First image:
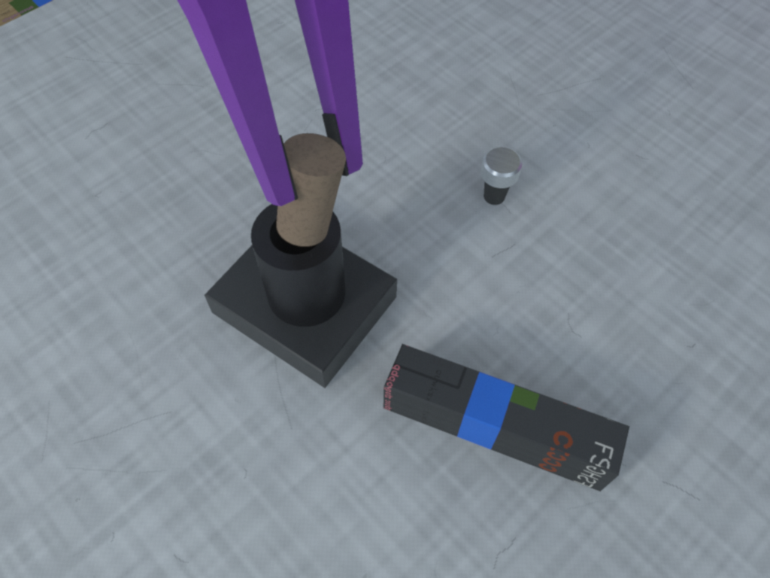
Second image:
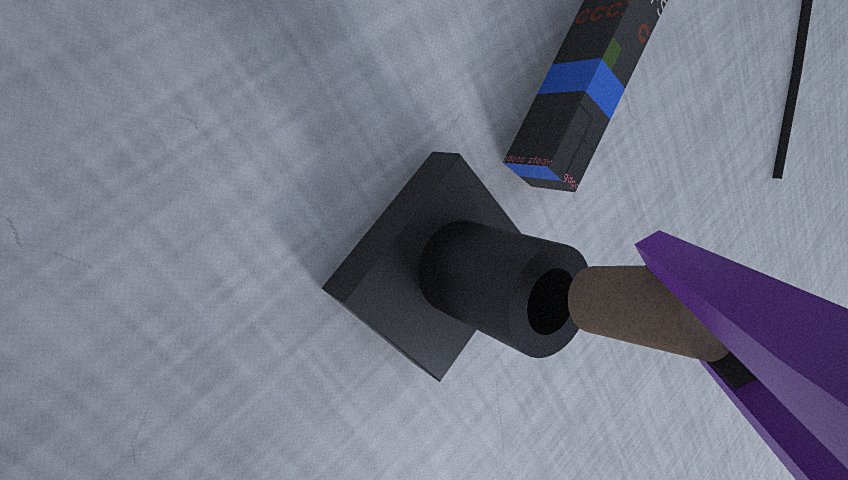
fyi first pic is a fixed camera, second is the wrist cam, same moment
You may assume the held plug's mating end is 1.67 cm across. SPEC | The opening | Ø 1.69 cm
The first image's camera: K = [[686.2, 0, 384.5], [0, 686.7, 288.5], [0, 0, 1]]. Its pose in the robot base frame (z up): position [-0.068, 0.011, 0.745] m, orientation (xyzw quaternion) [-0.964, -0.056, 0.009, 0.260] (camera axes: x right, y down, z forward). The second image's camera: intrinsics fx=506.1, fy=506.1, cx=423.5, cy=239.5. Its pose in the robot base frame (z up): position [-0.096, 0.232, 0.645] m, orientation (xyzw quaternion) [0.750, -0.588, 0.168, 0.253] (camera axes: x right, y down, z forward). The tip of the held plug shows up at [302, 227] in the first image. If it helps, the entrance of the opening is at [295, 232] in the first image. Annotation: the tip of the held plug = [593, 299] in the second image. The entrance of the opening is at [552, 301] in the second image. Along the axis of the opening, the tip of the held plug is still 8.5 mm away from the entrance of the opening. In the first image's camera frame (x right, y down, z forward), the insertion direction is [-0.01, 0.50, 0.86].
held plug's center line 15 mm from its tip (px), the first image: [307, 191]
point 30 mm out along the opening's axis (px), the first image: [285, 171]
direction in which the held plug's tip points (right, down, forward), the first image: [-0.20, 0.62, 0.76]
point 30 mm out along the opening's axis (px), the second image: [668, 345]
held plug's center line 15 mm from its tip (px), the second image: [647, 305]
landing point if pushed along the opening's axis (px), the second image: [565, 289]
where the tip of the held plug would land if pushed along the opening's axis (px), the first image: [304, 242]
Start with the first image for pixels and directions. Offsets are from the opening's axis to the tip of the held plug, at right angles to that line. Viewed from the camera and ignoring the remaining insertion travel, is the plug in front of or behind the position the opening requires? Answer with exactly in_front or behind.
in_front
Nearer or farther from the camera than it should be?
nearer
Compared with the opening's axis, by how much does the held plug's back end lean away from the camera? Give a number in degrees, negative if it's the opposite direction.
+6
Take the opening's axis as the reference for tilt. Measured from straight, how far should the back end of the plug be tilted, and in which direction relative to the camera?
6°, toward the camera
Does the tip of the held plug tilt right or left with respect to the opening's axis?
left
